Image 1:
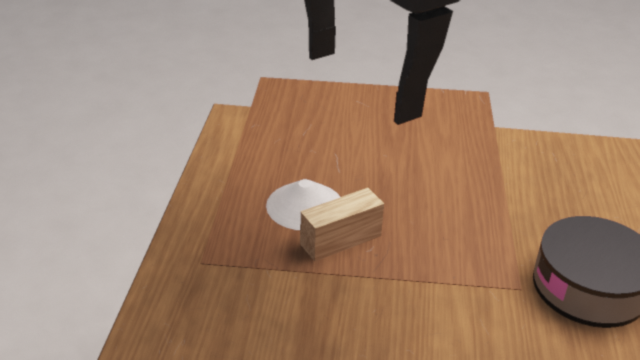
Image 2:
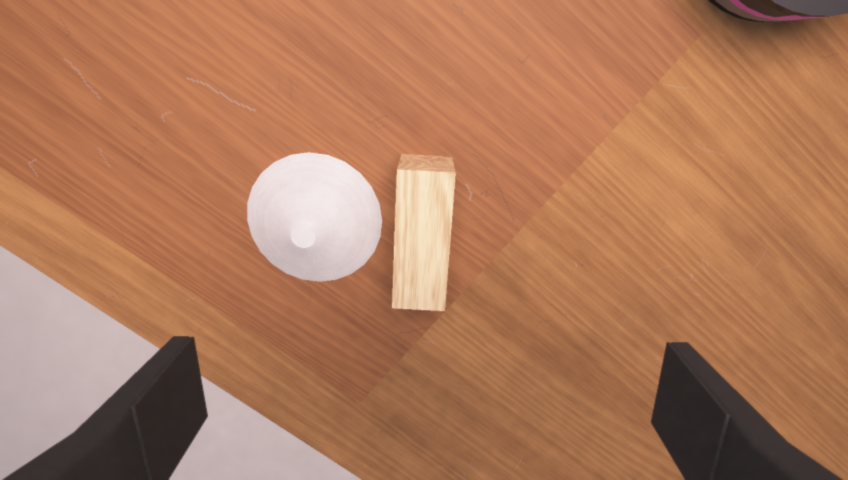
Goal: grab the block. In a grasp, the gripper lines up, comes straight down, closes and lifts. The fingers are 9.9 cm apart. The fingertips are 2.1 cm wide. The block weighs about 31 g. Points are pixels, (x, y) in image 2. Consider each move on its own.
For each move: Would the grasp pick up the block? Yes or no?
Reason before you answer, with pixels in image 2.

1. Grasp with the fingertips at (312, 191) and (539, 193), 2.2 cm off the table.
Way in: clear.
The fingers overlap it by 1.2 cm from their tips.
Width at the pads: 2.4 cm
Once gripped, the pads press on it head-on.
Weight: about 31 g
Center of mass: (422, 230), 2.0 cm horizontally from the middle of where it's gripped
The pads can hold that.
Answer: Yes

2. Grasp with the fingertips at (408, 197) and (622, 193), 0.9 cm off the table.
Way in: a finger hits the block at (406, 236).
Answer: No

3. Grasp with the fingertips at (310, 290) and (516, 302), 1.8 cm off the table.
Way in: clear.
The fingers overlap it by 1.6 cm from their tips.
Width at the pads: 2.3 cm
Once gripped, the pads press on it head-on.
Weight: about 31 g
Center of mass: (422, 230), 2.9 cm horizontally from the middle of where it's gripped
The pads can hold that.
Answer: Yes
